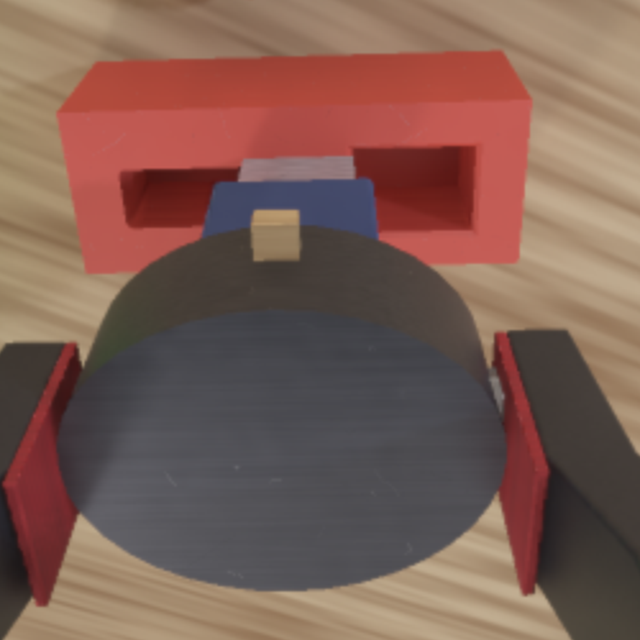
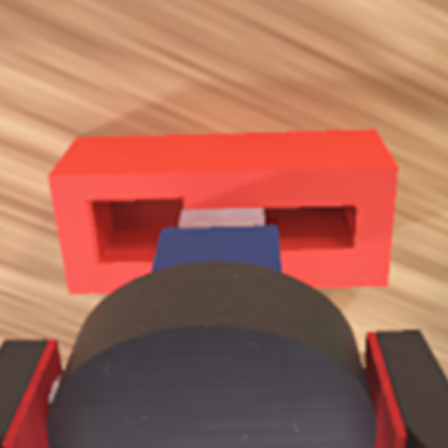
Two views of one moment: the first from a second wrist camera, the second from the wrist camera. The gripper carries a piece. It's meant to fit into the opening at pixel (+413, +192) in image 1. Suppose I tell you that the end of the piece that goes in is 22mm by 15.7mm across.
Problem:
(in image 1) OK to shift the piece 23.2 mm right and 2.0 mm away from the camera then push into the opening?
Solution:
Yes. It's already straight, so go ahead.
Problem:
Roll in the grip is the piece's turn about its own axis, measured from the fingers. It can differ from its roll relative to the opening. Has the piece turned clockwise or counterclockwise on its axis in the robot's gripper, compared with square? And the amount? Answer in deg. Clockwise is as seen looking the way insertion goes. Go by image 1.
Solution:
0°
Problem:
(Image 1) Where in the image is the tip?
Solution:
(300, 191)
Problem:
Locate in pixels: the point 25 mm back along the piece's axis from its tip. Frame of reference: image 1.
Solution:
(296, 246)
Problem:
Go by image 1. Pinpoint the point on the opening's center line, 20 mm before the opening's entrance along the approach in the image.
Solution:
(422, 235)
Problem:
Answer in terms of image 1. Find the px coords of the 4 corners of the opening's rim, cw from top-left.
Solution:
(351, 150), (477, 147), (472, 232), (353, 235)
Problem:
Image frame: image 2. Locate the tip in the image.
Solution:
(223, 233)
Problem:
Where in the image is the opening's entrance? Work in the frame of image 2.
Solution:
(139, 233)
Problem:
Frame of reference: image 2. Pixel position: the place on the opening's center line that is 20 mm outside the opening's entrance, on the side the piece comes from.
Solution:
(129, 265)
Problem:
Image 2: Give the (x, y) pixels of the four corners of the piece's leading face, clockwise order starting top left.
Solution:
(184, 209), (261, 207), (261, 257), (188, 259)
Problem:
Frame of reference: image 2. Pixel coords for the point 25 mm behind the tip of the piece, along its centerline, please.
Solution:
(221, 275)
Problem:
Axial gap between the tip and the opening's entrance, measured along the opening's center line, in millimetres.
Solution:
0.1 mm
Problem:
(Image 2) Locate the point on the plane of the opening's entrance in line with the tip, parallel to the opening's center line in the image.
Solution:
(223, 233)
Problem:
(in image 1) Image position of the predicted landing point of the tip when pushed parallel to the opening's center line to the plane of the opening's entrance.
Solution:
(300, 191)
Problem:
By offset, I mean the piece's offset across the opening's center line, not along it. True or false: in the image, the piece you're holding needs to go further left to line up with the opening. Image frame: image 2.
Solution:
True
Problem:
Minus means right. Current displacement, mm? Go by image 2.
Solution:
-22.8 mm
